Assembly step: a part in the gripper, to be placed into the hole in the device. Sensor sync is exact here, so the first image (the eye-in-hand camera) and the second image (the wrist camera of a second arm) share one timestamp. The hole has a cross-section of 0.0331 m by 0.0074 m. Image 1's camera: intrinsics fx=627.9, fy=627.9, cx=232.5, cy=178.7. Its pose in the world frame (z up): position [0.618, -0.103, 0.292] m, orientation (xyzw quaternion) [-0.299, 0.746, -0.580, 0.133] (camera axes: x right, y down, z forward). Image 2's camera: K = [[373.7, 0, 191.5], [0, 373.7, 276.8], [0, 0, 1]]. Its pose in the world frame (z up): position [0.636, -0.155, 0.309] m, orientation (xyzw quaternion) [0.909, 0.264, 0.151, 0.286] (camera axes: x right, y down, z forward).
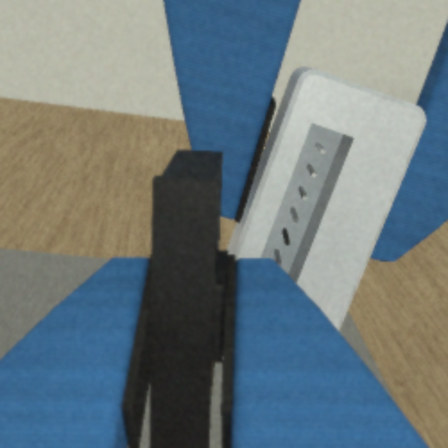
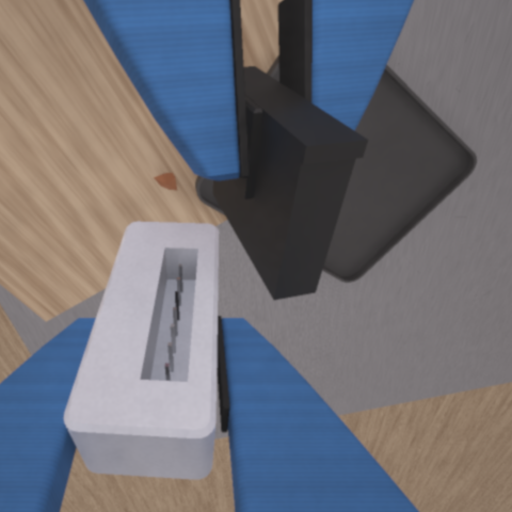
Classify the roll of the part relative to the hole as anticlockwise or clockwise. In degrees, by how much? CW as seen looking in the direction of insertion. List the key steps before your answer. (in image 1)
Across its leading end, its midline runs from [175, 254] to [219, 256]
Matched to the hole, that would run from [176, 248] to [218, 262]
So it's rolled about 17° anticlockwise
Answer: Anticlockwise, 17 degrees

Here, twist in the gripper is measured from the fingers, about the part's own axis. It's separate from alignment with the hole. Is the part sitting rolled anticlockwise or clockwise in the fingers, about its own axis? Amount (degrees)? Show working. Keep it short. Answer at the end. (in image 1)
Across its leading end, its midline runs from [175, 254] to [219, 256]
Square in the fingers, that would run from [175, 255] to [219, 255]
So it's rolled about 2° clockwise
Answer: Clockwise, 2 degrees

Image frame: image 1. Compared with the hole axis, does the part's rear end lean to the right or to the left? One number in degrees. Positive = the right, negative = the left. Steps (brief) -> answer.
Leading end at [197, 255]
20 mm back along its center line: [184, 310]
If it were straight, that would be at [186, 308]
The difference has a component of 1.6 px to the left
At about 8.28 px/mm, that's 1.6 / 8.28 = 0.2 mm
Its rear end leans asin(0.2 / 20) = 1° that way, so its leading end points to the right
Answer: -1

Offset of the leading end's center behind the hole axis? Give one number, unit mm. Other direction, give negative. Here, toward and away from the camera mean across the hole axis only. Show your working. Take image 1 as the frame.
Image 1: leading end at [197, 255], hole at [296, 223]
Image 2: leading end at [255, 236], hole at [174, 302]
Let g be the gap along the axis, d the offset away from image 1's camera, and s the offset to the right in image 1
s ≈ -16.1 mm
In image 1 it looks 0.1 mm out along the axis: 0.29 g + 0.92 d + 0.26 s = 0.1
In image 2 it looks 11.0 mm out along the axis: 0.69 g + 0.7 d - 0.18 s = 11.0
Solving: g = 10.3 mm, d = 1.4 mm
Answer: +1.4

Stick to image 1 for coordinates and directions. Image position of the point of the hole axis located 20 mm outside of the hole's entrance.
[309, 263]

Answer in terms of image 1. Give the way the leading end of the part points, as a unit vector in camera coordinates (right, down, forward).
[0.02, -0.22, 0.98]

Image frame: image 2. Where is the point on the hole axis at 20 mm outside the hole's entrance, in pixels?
[169, 210]

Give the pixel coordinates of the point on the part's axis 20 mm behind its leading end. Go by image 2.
[270, 122]

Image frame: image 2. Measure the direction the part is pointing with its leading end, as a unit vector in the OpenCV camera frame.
[0.00, 0.75, 0.66]

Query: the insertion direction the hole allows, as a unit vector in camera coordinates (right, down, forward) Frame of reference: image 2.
[0.01, 0.74, 0.67]

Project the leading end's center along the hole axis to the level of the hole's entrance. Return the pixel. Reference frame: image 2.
[249, 279]

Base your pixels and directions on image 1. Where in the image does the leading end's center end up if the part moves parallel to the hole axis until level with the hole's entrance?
[201, 235]
